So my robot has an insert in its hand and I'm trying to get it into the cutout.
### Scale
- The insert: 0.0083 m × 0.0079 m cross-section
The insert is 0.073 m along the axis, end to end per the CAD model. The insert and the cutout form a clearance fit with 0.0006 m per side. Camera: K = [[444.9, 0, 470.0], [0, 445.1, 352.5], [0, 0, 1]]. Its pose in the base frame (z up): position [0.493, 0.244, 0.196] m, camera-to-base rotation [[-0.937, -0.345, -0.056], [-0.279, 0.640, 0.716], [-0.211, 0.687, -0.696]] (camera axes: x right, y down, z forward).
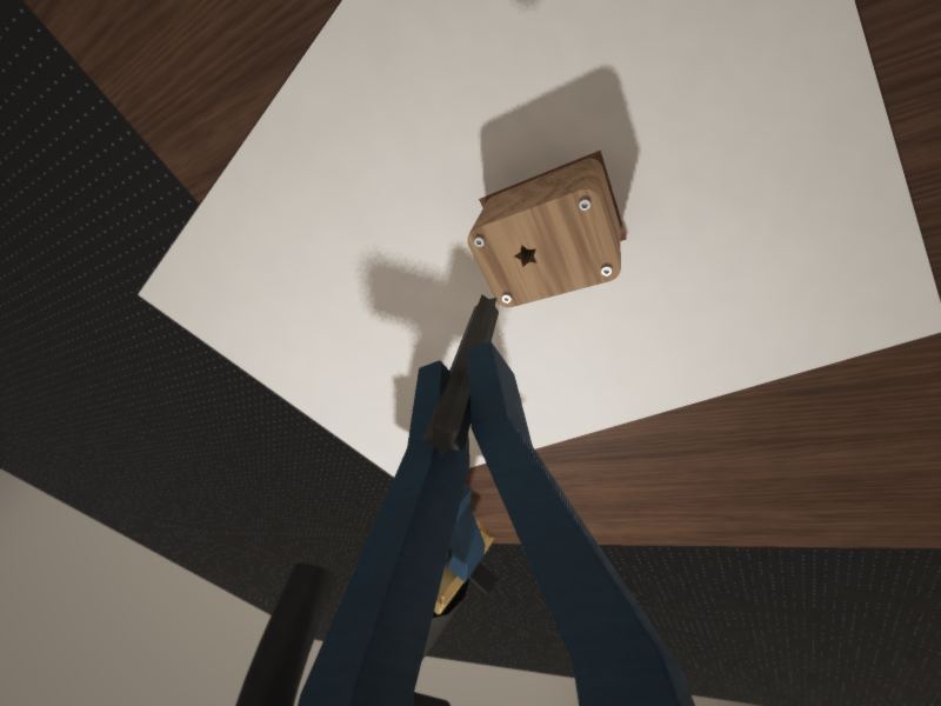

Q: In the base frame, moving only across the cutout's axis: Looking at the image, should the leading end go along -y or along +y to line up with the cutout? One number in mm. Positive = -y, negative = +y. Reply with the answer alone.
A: -2
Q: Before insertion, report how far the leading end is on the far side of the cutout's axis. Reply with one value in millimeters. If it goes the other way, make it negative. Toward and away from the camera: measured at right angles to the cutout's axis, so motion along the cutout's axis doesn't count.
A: -3
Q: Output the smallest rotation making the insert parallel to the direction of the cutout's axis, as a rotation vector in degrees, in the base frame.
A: [-15, 1, 1]
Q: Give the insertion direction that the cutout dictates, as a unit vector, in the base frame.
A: [-0.05, 0.05, -1.00]
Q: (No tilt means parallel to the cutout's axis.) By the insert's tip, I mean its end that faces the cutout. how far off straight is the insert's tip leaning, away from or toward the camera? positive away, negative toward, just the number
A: +15°
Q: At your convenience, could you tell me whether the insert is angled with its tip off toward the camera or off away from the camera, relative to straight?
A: Away
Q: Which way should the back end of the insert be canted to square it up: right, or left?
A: It should be canted left.
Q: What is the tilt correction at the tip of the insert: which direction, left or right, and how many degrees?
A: Right, 2°
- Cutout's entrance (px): (526, 256)
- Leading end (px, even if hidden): (487, 305)
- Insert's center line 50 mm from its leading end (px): (463, 380)
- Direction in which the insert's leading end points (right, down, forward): [0.15, -0.45, 0.88]
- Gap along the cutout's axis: 45 mm
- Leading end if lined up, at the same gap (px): (506, 318)
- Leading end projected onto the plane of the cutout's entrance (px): (511, 244)
